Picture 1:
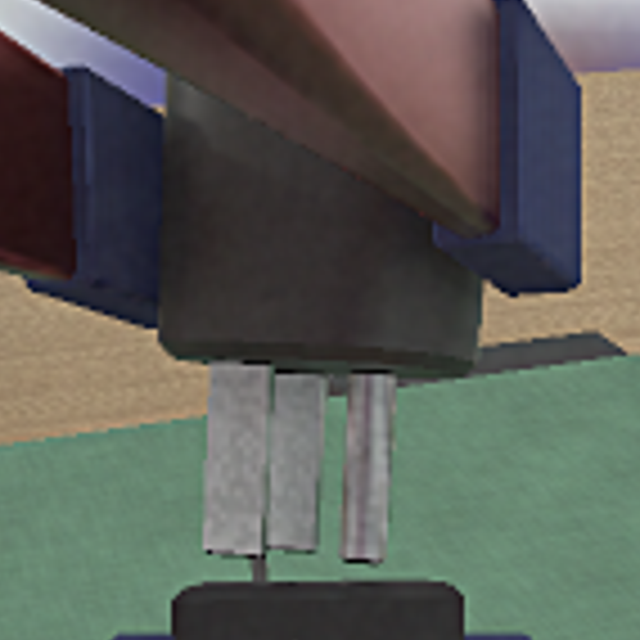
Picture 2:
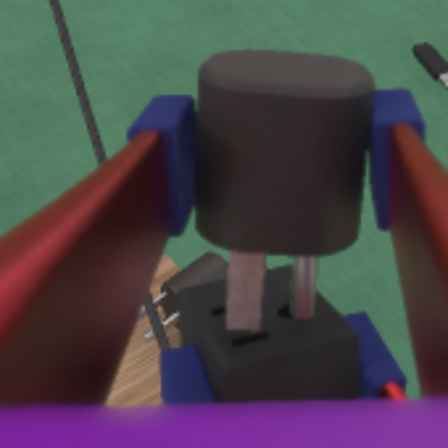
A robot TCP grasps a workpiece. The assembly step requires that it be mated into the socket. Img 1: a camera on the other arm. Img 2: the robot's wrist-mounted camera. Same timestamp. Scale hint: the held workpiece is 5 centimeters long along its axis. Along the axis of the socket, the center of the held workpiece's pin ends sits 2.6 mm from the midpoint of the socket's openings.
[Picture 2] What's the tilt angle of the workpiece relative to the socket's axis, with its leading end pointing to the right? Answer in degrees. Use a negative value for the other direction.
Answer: -5

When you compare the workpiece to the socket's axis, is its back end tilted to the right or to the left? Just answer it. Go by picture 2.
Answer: Right

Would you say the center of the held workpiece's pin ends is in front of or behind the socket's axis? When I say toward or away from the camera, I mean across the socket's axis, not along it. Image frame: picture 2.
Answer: In front

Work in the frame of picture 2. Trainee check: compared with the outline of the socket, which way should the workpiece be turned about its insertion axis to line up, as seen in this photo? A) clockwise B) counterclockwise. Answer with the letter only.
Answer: B

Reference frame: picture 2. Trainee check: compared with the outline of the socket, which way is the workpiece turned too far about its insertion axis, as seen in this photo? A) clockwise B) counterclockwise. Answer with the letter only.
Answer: A
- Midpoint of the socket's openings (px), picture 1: (304, 583)
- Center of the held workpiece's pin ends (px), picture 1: (308, 557)
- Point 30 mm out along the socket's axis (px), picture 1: (297, 286)
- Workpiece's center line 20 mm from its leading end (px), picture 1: (318, 354)
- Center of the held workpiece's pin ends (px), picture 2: (271, 312)
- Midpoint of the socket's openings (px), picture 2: (264, 316)
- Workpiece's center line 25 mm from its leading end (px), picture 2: (279, 197)
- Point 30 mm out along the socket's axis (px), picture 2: (257, 177)
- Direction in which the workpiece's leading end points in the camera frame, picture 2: [-0.08, 0.93, 0.37]
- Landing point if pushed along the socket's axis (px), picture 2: (272, 324)
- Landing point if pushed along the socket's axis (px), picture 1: (309, 583)

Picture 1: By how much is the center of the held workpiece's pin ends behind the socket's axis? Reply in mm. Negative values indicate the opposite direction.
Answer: -3.5

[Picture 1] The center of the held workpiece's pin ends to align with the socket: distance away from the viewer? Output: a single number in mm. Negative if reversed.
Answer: 3.5
